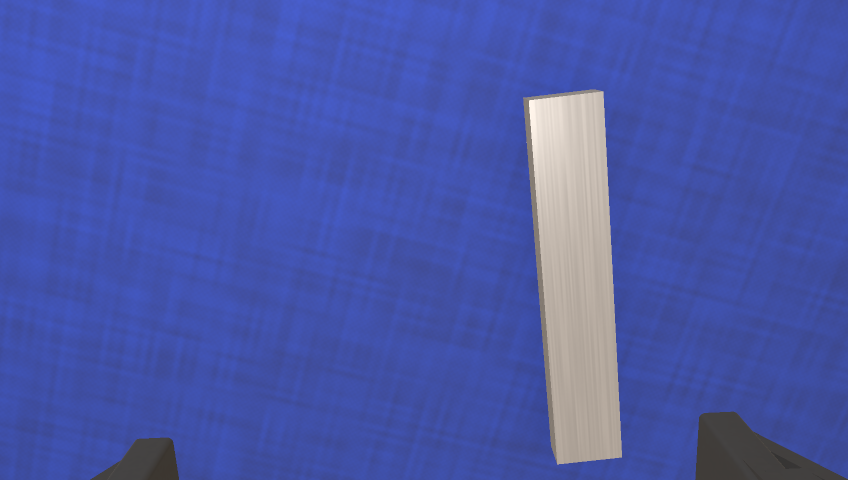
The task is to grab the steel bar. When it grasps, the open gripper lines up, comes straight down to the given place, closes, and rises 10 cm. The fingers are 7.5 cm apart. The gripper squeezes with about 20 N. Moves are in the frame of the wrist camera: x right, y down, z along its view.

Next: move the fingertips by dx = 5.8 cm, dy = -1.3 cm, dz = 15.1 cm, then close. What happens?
The fingers miss it, and close on air.
